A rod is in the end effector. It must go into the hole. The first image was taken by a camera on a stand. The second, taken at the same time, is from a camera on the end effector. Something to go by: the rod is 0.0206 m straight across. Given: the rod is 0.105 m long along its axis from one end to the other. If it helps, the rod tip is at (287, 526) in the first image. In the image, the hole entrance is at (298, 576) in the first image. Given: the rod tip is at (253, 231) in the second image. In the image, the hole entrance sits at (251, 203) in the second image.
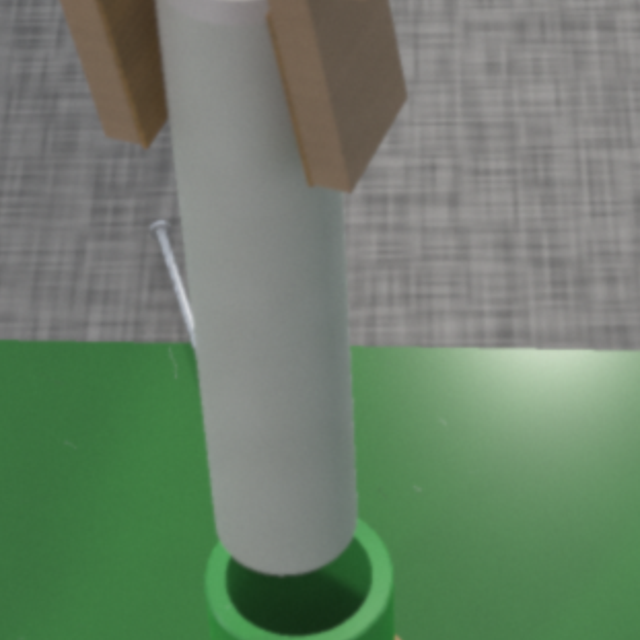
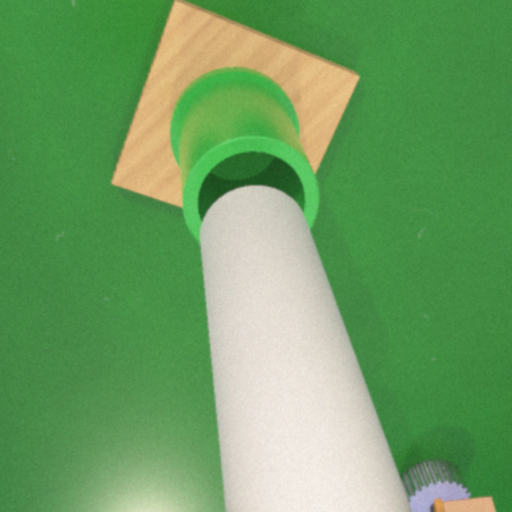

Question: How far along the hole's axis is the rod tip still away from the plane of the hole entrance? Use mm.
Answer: 12.2 mm
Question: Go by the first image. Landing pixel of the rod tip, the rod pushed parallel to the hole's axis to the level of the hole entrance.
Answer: (291, 576)
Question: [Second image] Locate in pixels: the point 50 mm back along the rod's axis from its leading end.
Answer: (287, 382)
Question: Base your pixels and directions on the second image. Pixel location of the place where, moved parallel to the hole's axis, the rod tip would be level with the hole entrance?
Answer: (247, 206)
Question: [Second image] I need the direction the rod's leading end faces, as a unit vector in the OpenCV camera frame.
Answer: [-0.14, -0.48, 0.86]
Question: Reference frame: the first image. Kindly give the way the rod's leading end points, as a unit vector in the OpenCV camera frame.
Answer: [0.04, 0.67, 0.74]
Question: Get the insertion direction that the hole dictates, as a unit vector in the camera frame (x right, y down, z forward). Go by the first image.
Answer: [0.04, 0.67, 0.74]
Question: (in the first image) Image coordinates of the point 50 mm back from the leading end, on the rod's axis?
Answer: (268, 289)
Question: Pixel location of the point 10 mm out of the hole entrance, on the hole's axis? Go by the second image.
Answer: (256, 223)
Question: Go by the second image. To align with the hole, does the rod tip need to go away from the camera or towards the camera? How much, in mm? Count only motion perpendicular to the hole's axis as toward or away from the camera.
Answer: towards, 0.5 mm
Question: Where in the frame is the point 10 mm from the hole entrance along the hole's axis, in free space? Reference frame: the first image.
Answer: (295, 534)
